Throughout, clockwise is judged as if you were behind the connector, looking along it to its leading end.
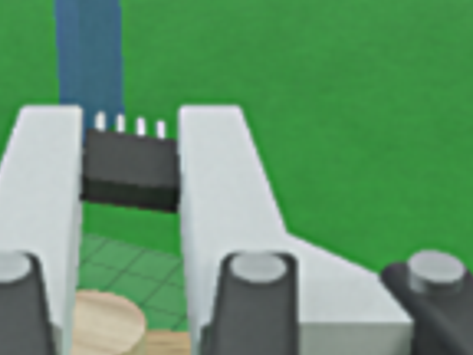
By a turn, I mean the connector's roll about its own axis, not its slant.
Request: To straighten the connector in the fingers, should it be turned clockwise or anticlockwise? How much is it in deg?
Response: 9 deg anticlockwise
